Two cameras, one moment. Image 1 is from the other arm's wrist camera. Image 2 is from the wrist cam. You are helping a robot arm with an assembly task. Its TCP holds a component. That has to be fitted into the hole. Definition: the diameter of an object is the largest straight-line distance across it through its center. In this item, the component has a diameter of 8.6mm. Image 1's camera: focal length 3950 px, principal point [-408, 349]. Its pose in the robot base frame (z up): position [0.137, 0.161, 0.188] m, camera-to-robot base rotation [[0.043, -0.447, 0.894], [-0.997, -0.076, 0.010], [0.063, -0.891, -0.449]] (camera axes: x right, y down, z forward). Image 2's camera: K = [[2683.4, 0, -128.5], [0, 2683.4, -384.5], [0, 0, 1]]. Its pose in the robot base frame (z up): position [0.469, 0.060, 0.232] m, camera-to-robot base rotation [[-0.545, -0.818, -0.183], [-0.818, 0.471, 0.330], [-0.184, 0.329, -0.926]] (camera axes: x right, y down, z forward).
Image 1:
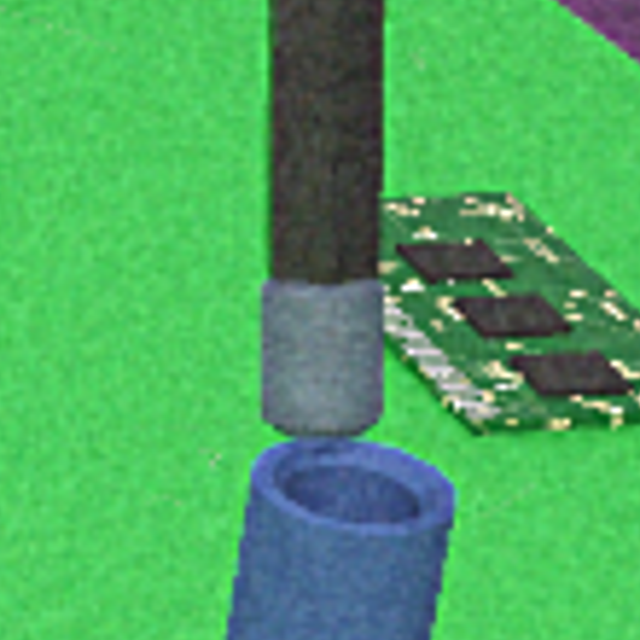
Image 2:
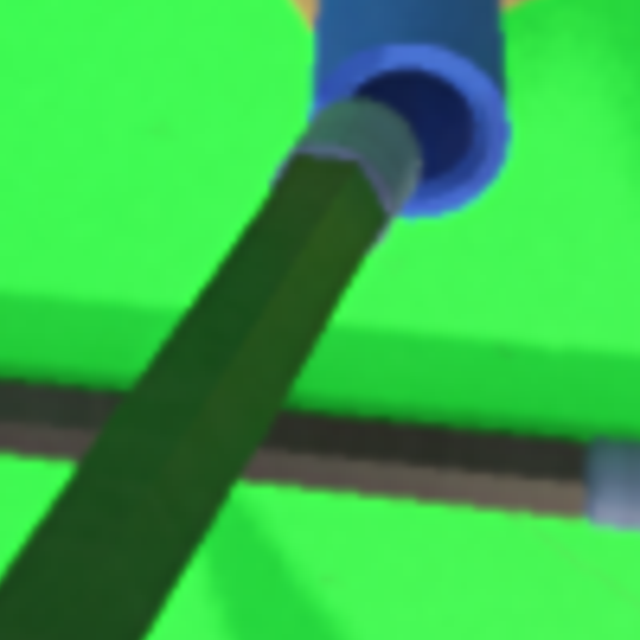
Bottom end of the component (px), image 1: [320, 428]
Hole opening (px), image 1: [354, 484]
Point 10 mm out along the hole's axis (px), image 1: [375, 357]
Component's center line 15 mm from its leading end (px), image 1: [323, 218]
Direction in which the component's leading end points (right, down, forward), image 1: [0.03, 0.98, 0.22]
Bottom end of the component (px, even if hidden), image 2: [363, 151]
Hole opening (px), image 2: [408, 132]
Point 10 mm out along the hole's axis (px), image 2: [408, 206]
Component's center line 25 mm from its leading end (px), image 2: [274, 290]
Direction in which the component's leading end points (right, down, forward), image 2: [0.39, -0.17, 0.91]
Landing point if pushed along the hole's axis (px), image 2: [364, 127]
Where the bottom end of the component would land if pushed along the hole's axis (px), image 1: [313, 469]

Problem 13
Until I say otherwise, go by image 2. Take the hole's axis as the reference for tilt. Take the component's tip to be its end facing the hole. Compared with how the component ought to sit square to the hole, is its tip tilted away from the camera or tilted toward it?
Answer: Away from the camera

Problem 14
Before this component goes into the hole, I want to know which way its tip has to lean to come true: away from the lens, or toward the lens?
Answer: Toward the lens

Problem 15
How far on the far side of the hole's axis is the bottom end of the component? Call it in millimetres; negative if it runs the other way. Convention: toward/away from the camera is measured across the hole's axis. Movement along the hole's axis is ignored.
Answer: -0.2

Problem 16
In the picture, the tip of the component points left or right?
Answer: right

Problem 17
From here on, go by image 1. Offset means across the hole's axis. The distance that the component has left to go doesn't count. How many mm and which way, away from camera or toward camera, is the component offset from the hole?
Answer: 1.2 mm away from the camera.

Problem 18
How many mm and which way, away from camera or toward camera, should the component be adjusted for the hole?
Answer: 1.2 mm toward the camera.
